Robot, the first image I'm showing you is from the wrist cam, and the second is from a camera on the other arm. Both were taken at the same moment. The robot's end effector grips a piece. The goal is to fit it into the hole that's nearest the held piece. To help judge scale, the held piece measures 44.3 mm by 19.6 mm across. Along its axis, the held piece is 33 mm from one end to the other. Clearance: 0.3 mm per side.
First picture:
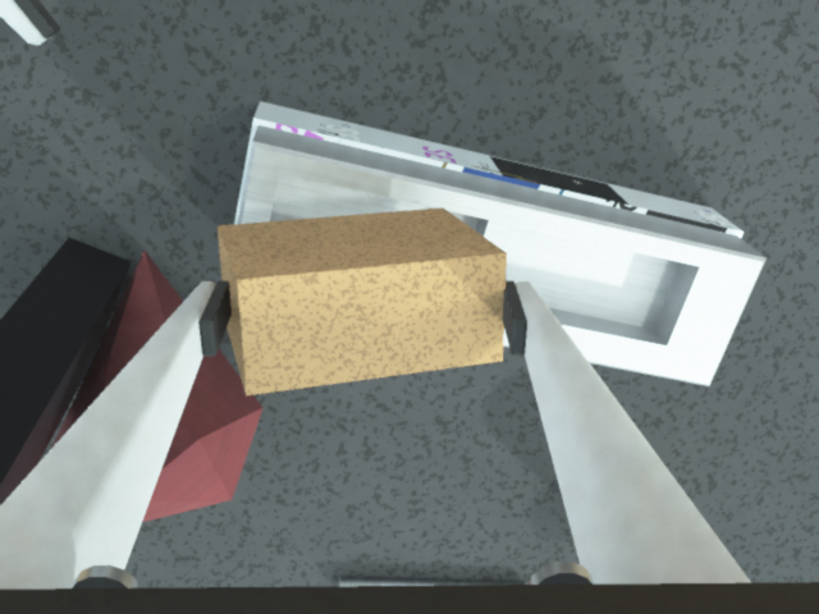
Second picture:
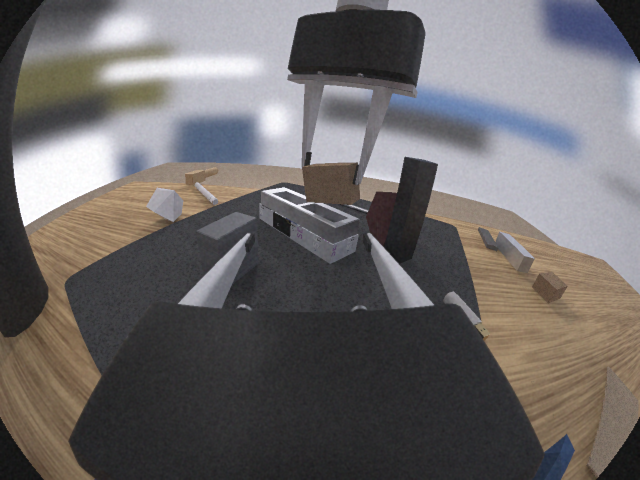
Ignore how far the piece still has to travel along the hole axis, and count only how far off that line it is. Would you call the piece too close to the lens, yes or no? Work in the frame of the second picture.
Yes
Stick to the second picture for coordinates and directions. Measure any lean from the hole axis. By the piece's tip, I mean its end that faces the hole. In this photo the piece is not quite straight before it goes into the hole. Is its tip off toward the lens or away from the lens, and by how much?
Toward the lens, 2°
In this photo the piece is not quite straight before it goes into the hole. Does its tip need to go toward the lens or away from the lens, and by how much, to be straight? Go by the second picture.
Away from the lens, 2°
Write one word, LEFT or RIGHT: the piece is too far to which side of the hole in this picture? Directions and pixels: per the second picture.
RIGHT
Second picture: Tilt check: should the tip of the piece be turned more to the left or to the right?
left
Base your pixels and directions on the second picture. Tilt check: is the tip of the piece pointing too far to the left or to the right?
right
